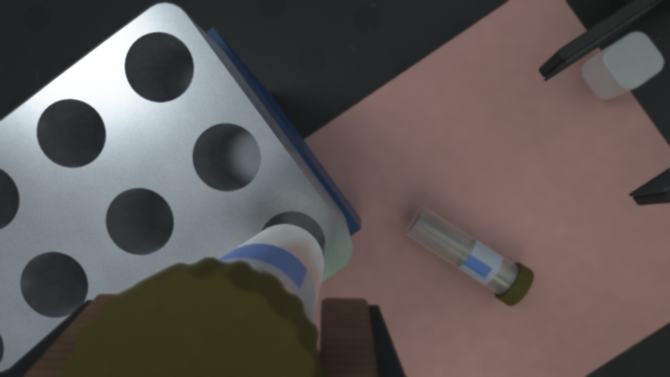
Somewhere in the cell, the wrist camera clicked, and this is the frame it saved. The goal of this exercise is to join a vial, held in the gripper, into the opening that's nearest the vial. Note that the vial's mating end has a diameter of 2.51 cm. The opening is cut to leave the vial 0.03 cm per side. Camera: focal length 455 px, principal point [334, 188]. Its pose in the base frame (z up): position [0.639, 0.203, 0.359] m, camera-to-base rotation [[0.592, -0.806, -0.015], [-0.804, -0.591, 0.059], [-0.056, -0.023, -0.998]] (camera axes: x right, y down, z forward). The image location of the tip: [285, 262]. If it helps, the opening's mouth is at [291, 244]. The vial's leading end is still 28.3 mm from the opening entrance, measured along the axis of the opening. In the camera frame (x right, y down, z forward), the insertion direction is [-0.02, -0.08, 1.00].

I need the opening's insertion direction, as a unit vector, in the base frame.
[0.04, 0.12, -0.99]

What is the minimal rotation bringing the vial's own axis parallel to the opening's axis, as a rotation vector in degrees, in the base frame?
[3, -2, 0]

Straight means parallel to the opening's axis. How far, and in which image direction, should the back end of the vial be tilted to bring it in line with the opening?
2° to the right

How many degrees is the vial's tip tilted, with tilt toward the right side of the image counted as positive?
2°

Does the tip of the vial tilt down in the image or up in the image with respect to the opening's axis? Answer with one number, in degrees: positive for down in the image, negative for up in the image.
3

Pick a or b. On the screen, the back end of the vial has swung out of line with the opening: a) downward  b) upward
b

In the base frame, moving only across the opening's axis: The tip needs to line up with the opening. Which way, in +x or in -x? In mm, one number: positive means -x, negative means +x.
-0.2

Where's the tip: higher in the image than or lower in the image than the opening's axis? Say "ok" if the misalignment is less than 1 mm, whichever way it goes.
ok
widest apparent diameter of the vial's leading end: 70 px
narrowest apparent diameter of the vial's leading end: 69 px
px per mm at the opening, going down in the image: 2.6
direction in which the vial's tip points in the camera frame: [0.01, -0.02, 1.00]
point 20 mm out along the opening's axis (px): [287, 256]
